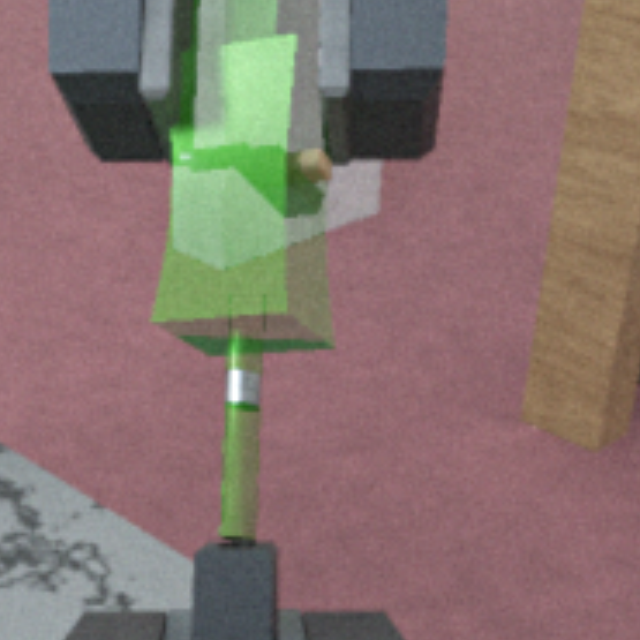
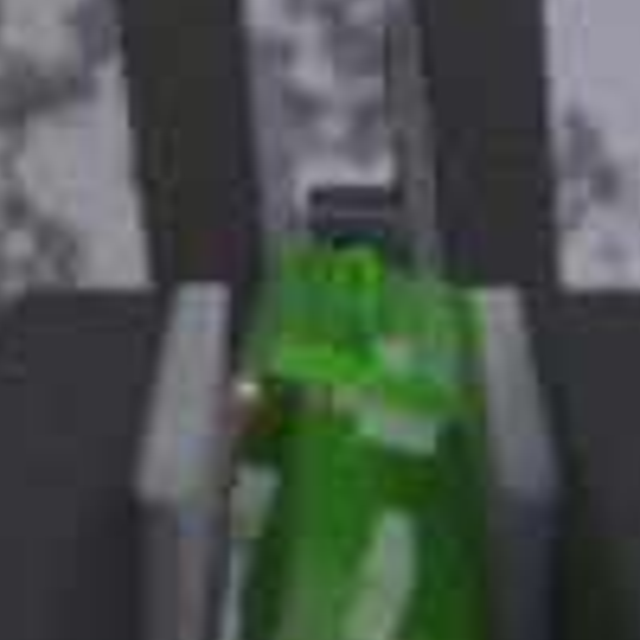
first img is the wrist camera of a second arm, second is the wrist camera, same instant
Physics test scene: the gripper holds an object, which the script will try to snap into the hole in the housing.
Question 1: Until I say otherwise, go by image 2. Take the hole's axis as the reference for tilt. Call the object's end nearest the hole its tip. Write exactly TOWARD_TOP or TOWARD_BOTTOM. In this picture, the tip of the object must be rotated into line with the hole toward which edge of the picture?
TOWARD_BOTTOM
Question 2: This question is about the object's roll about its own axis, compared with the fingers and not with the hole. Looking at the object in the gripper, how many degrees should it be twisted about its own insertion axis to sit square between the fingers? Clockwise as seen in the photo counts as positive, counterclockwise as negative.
-17°
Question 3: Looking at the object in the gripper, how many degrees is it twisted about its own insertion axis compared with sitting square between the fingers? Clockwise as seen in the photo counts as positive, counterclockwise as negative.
17°
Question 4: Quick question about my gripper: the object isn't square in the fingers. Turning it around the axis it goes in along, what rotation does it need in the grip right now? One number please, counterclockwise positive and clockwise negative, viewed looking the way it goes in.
17°
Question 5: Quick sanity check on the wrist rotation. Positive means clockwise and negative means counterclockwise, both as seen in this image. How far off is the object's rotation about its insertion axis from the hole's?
17°
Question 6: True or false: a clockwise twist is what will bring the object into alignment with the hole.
False
